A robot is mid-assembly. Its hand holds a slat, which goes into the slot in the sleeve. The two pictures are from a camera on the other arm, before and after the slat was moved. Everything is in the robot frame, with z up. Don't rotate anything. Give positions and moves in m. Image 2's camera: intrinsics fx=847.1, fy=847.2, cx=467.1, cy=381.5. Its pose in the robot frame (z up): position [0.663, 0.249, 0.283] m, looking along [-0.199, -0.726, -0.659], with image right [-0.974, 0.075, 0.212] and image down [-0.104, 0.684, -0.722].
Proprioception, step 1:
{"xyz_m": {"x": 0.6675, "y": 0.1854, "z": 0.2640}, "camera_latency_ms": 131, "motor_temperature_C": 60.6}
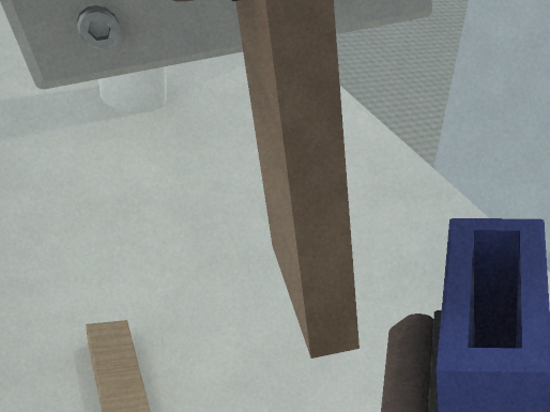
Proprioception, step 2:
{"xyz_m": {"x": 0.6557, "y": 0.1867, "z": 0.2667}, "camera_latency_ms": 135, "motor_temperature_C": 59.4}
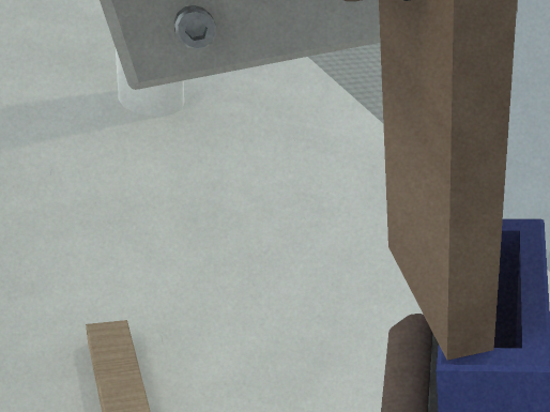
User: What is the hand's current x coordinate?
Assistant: 0.6557

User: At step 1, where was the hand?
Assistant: {"x": 0.6675, "y": 0.1854, "z": 0.2640}

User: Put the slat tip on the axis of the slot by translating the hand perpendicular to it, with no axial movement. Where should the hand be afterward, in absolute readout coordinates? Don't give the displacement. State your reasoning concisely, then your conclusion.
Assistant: Now at {"x": 0.6557, "y": 0.1867, "z": 0.2667}
Move by {"x": -0.0057, "y": -0.0018, "z": 0.0013}
x: 0.6557 - 0.0057 = 0.6500
y: 0.1867 - 0.0018 = 0.1849
z: 0.2667 + 0.0013 = 0.2680
Answer: {"x": 0.6500, "y": 0.1849, "z": 0.2680}
